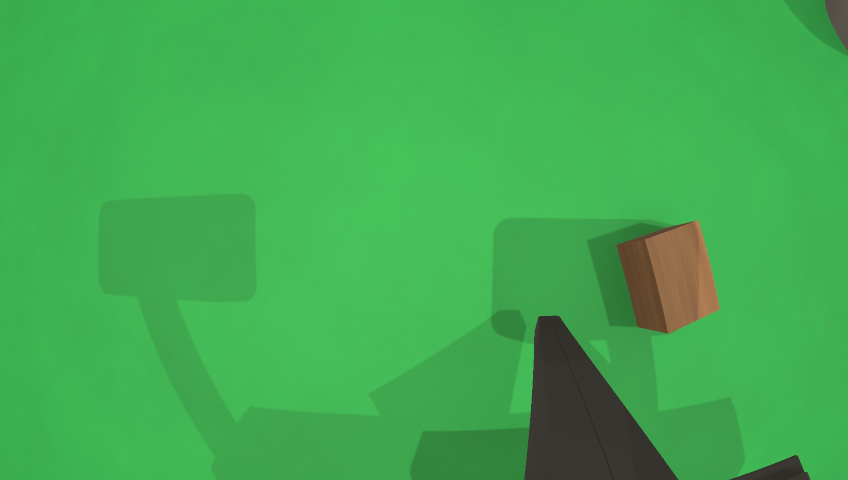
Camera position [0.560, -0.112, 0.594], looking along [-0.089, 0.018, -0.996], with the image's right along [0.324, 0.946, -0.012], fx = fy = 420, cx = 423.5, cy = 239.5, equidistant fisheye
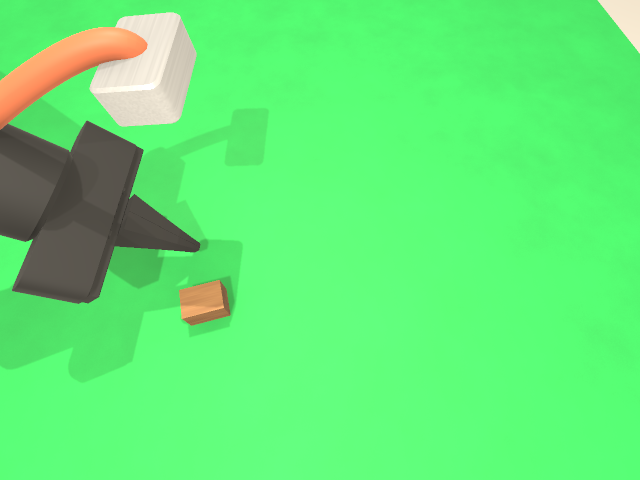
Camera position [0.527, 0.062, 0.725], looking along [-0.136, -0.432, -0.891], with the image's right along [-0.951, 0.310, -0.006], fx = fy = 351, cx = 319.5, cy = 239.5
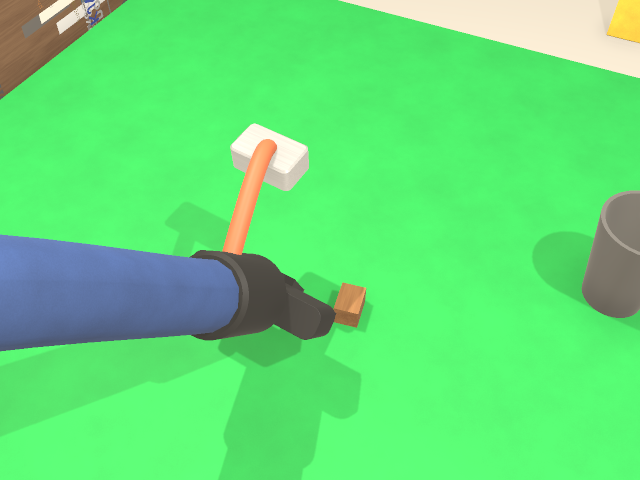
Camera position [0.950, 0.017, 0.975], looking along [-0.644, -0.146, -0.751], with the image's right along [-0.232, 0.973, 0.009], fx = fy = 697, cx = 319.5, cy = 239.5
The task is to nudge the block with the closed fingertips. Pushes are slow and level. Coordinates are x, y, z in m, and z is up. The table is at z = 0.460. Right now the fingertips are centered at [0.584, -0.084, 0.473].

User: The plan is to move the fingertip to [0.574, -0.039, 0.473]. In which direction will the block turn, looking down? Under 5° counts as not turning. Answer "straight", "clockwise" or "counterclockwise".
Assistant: clockwise

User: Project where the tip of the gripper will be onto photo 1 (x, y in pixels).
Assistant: [658, 241]

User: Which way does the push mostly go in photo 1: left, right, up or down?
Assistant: right

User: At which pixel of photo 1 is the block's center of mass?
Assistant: [668, 276]
